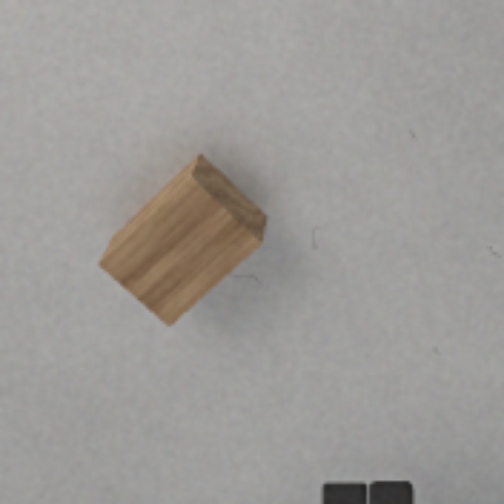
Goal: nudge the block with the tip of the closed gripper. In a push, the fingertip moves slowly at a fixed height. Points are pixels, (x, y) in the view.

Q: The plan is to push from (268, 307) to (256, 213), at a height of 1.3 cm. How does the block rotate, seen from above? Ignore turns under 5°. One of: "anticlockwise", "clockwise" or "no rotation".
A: anticlockwise
